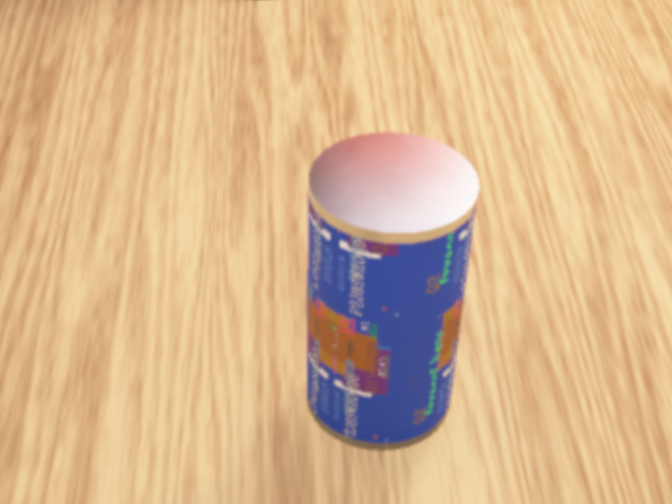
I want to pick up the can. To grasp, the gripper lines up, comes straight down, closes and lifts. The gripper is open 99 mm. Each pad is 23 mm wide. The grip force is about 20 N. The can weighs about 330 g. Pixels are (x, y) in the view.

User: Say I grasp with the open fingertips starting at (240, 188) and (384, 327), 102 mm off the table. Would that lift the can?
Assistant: No
